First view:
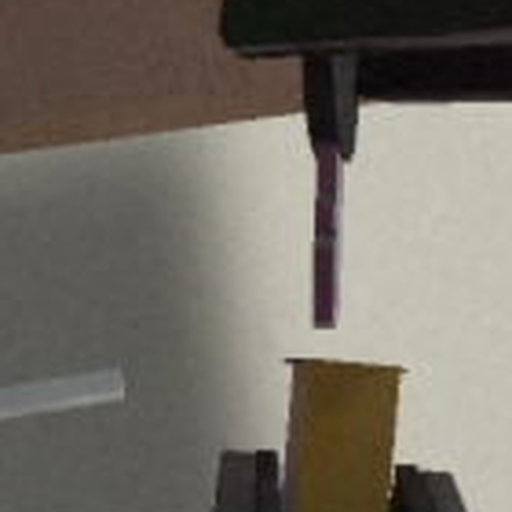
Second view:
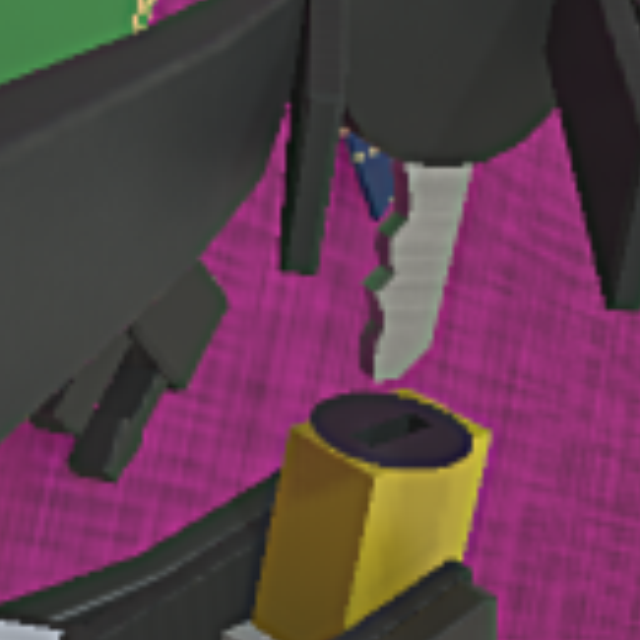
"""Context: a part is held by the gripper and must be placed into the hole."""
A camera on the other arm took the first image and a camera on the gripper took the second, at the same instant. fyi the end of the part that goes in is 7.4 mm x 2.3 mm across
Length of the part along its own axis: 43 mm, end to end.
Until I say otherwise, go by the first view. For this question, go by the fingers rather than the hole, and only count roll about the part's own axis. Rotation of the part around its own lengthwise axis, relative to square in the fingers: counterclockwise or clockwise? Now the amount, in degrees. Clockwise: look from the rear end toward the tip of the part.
32.2° counterclockwise
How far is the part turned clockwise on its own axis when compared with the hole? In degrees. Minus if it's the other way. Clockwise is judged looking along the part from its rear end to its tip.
+15.2
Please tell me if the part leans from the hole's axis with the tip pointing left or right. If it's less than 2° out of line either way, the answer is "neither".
Right
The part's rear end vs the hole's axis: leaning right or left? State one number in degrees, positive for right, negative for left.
-3.0
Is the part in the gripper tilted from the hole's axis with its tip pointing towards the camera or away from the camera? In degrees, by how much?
5.4° towards
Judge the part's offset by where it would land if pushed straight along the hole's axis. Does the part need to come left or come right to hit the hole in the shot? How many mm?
Right, 3 mm
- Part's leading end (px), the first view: (324, 326)
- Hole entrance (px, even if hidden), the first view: (344, 366)
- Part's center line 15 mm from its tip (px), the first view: (328, 187)
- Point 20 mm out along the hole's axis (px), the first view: (360, 178)
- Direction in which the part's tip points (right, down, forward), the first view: [-0.05, 0.96, -0.27]
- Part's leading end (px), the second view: (378, 374)
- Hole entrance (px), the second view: (391, 430)
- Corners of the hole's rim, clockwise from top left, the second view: (348, 435), (410, 413), (434, 425), (372, 448)
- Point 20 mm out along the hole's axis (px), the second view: (437, 207)
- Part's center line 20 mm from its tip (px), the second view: (431, 143)
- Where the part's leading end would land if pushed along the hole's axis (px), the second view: (369, 417)
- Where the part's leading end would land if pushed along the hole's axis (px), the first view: (320, 364)
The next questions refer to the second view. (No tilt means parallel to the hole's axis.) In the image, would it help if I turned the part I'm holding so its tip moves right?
Yes
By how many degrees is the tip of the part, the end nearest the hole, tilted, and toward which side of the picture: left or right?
1.6° to the left
